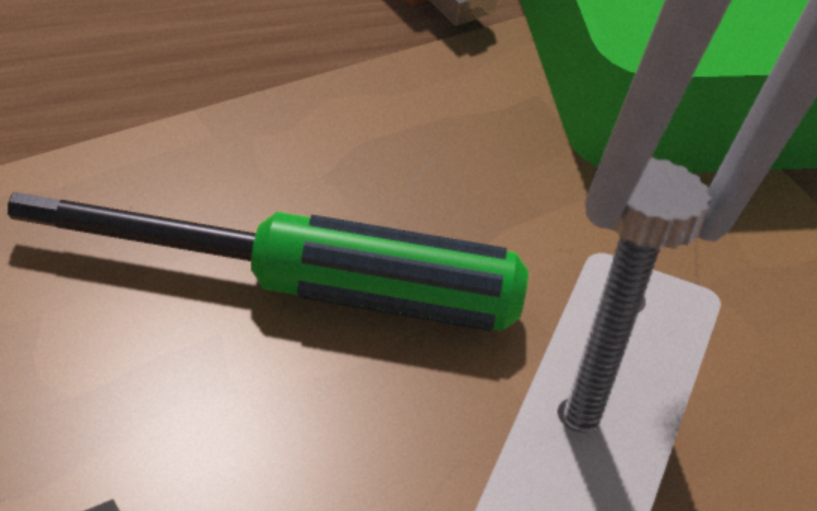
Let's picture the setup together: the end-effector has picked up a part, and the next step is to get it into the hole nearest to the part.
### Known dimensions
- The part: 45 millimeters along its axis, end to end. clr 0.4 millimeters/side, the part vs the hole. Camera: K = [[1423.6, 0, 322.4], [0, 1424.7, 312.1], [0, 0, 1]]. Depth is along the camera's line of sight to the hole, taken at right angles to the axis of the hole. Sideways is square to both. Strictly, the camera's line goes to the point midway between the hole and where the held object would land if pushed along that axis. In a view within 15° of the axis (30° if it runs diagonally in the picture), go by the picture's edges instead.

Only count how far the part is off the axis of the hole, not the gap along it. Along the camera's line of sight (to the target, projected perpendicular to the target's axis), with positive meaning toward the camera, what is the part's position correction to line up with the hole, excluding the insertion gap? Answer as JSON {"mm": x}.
{"mm": -1.6}

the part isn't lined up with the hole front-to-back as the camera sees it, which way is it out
forward, toward the camera

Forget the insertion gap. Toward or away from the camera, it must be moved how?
Away from the camera

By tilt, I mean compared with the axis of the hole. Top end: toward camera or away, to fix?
toward
